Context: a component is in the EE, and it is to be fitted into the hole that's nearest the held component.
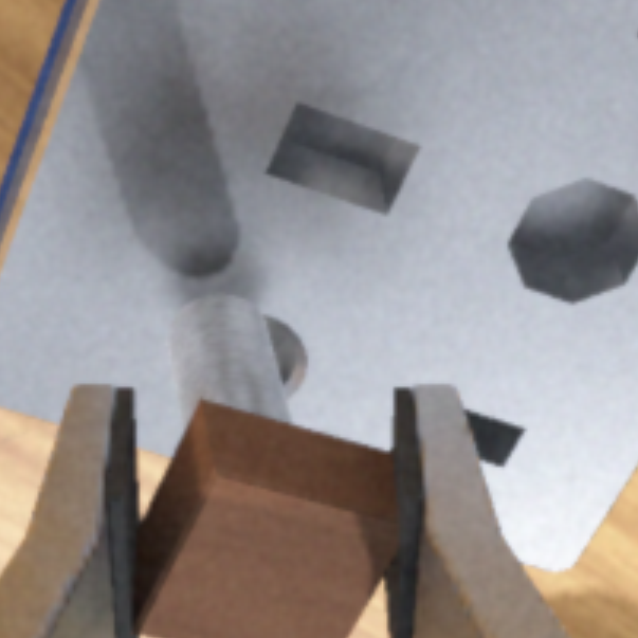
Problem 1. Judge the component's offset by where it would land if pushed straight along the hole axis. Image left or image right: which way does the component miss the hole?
Image left
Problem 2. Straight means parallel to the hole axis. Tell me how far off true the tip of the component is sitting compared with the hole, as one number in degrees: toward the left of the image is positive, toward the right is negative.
6°
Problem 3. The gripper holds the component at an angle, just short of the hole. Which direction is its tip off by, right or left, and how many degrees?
Left, 6 degrees
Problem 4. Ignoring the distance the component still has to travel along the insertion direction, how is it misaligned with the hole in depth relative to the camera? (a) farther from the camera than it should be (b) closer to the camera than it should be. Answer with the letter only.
b
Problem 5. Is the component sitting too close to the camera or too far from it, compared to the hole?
Too close
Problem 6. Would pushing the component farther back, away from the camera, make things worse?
No
